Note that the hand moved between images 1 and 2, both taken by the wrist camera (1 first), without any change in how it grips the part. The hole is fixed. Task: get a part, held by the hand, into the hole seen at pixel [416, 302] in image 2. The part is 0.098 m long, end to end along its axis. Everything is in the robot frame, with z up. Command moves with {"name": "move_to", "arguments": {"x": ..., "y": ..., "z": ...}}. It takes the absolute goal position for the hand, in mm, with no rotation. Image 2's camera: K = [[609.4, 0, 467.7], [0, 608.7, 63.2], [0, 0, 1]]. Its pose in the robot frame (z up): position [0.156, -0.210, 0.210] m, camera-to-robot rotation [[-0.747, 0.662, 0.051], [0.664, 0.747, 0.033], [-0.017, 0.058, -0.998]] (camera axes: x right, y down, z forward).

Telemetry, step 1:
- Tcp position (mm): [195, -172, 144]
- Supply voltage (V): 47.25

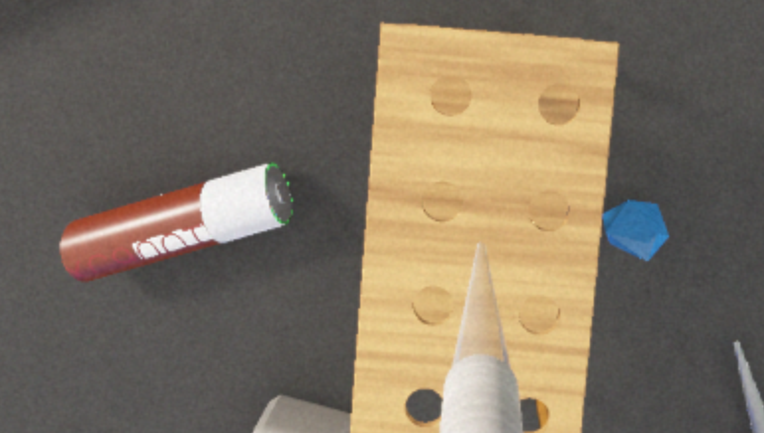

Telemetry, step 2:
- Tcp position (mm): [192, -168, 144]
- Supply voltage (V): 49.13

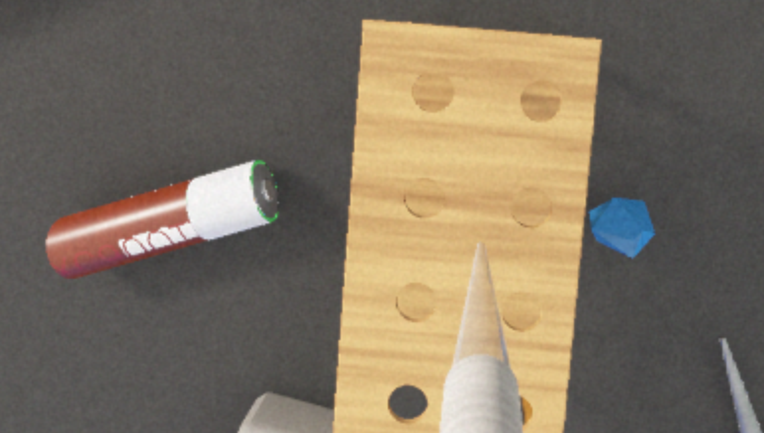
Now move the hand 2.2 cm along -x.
{"name": "move_to", "arguments": {"x": 170, "y": -168, "z": 144}}
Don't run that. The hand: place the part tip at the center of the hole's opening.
{"name": "move_to", "arguments": {"x": 219, "y": -163, "z": 128}}
